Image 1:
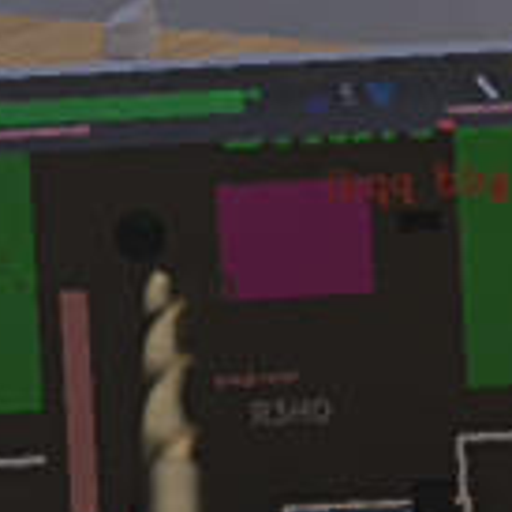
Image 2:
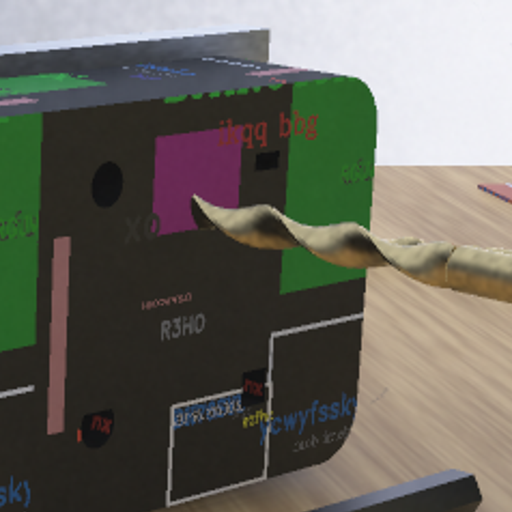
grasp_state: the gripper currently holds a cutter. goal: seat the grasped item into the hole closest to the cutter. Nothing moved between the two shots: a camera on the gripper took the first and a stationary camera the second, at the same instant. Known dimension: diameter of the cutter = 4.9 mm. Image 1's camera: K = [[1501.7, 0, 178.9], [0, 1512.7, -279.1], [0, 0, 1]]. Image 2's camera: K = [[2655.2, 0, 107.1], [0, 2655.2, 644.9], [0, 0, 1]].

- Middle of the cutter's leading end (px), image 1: (169, 294)
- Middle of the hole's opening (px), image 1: (140, 236)
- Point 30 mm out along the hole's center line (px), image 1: (131, 361)
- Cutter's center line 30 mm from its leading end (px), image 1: (173, 450)
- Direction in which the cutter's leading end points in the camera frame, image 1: [-0.02, -0.01, 1.00]
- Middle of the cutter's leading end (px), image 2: (198, 212)
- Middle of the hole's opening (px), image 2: (107, 184)
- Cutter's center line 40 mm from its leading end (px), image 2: (491, 275)
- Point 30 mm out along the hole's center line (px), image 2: (310, 227)
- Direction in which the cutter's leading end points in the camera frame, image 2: [-0.74, -0.26, 0.62]
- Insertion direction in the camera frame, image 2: [-0.73, -0.26, 0.63]
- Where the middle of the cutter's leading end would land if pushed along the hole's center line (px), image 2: (123, 196)
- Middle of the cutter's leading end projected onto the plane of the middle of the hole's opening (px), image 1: (169, 251)
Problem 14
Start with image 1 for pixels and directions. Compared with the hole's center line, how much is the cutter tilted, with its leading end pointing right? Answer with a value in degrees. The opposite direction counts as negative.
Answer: -1.0
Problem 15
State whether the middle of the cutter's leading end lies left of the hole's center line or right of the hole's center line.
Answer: Right
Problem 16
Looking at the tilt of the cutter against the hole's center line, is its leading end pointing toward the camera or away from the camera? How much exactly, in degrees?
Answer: Toward, 0.2°
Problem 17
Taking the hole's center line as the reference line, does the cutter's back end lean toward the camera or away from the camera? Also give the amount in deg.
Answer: Away, 0.2°
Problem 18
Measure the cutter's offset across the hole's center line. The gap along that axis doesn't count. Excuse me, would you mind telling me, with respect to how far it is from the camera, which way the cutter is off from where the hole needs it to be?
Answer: Too far from the camera
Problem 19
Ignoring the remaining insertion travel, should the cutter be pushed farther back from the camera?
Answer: No.
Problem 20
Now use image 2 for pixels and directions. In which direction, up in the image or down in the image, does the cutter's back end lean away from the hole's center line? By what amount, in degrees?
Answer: Down, 0.1°
